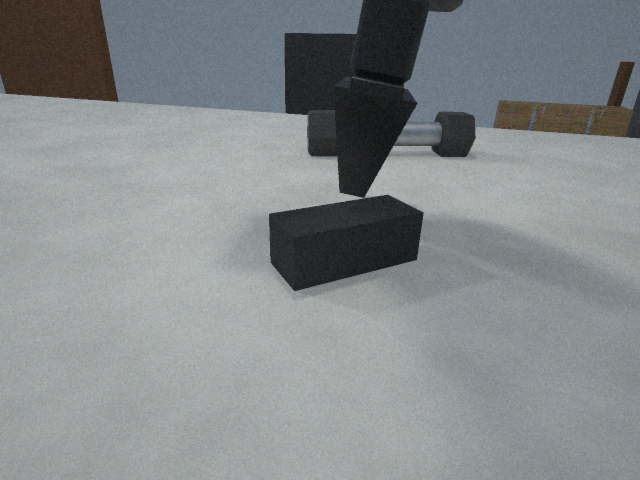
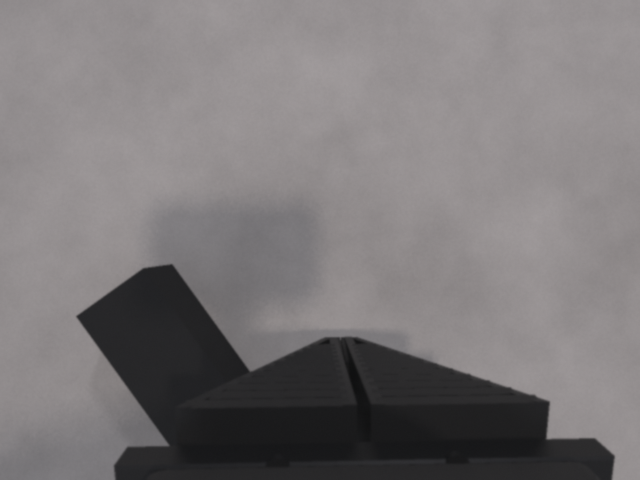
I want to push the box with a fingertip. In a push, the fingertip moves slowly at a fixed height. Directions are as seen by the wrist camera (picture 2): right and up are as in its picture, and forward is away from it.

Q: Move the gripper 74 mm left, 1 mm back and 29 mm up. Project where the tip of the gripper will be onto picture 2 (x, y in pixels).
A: [144, 279]

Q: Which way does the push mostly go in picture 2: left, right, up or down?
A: left

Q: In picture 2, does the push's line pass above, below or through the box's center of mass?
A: Above it

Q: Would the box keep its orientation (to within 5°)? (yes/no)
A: no
